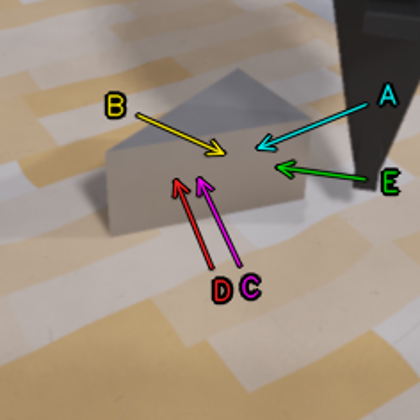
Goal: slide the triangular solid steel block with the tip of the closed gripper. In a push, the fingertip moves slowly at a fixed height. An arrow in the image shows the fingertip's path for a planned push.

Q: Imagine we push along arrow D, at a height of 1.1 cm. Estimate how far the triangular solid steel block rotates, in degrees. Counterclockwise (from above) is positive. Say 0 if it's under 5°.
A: -29
